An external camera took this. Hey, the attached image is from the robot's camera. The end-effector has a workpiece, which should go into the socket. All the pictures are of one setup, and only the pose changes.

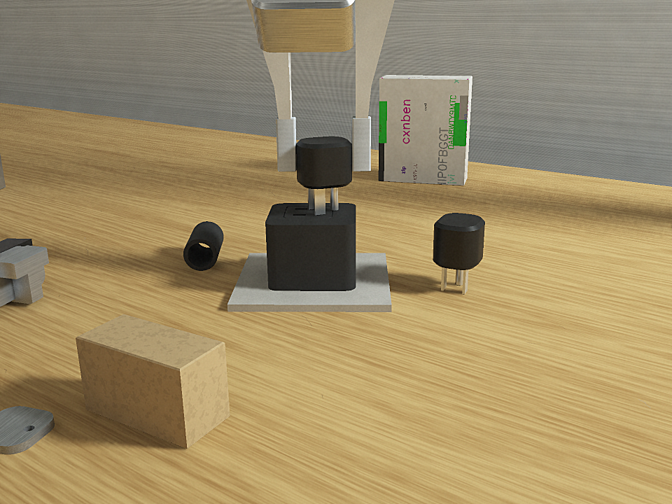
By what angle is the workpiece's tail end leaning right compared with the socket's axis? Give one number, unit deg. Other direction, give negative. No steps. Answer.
0
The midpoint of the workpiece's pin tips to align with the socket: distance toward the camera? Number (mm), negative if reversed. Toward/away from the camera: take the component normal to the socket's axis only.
0.0
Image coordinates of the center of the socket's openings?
(308, 211)

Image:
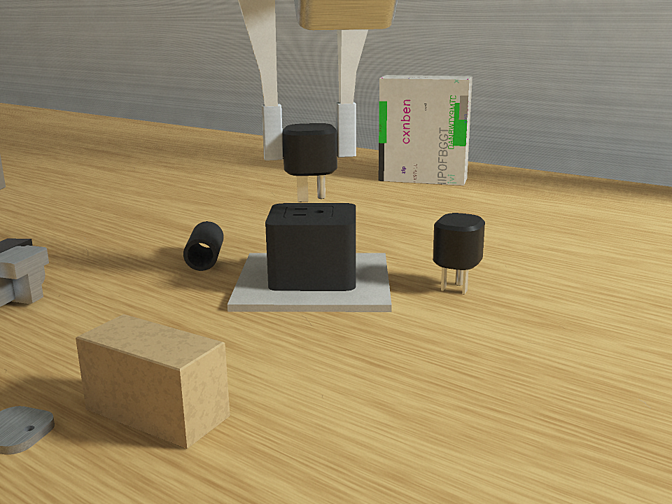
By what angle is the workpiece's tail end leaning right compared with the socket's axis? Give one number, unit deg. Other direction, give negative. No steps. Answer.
-1
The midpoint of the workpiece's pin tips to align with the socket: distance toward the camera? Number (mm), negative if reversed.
0.9
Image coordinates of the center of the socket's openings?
(308, 211)

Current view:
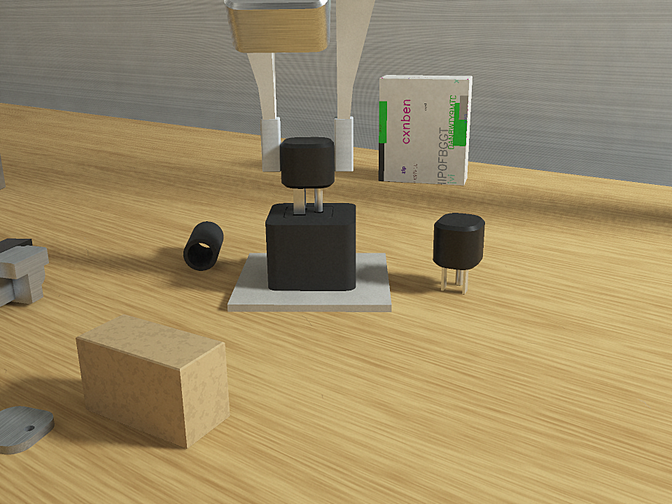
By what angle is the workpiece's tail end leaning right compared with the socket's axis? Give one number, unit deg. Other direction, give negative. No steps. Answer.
0
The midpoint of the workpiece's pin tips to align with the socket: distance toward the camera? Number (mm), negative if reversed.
0.0
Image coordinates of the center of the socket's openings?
(308, 211)

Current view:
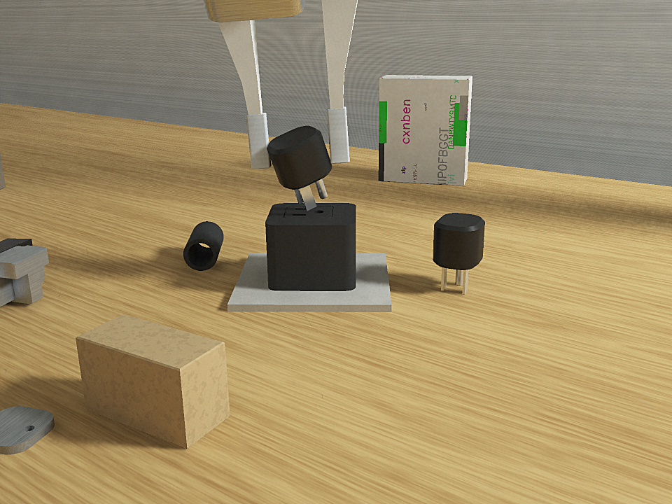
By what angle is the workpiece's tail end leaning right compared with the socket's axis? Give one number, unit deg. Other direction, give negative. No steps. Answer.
-16
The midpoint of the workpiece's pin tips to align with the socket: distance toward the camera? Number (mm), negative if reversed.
-0.2
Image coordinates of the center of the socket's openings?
(308, 211)

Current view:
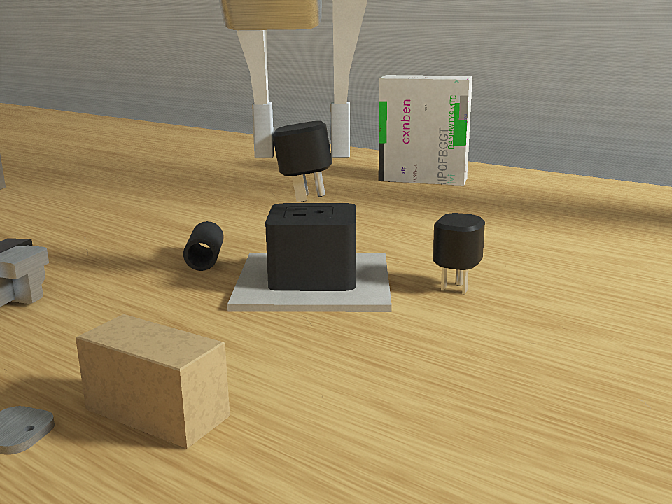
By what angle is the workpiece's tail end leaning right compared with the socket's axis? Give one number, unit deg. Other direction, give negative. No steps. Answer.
-9
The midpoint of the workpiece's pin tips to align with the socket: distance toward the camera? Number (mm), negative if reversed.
-0.4
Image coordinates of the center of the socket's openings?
(308, 211)
